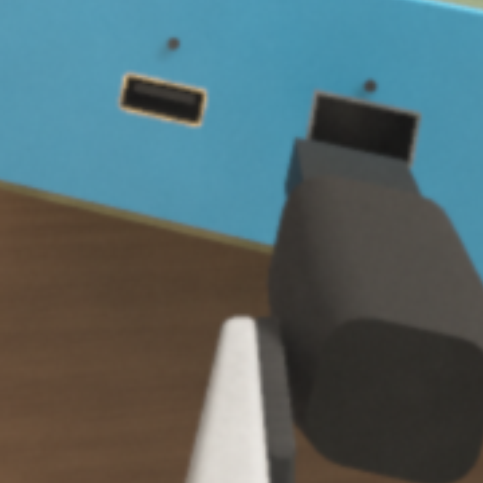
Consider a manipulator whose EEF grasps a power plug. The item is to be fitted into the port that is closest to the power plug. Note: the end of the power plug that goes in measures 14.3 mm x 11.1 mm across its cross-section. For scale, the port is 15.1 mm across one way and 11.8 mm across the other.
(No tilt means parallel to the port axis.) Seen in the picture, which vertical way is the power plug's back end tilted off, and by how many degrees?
Down, 10°

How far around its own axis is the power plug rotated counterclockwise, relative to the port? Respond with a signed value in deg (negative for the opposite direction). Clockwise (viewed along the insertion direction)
-1

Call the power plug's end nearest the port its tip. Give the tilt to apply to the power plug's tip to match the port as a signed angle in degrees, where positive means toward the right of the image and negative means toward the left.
+4°

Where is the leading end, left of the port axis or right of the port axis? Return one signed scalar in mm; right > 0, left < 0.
-4.1

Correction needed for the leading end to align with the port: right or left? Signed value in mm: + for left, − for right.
-4.1

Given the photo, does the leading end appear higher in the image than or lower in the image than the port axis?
lower

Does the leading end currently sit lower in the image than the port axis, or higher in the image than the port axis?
lower

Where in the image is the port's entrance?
(360, 143)

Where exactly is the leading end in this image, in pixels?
(340, 189)

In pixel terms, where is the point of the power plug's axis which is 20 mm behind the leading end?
(363, 270)

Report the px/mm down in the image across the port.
6.9

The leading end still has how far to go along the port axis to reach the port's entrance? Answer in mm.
Unclear from nearly end-on: about 9 to 25 mm. A side view would settle it.

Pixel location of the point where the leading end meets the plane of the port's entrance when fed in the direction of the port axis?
(333, 153)
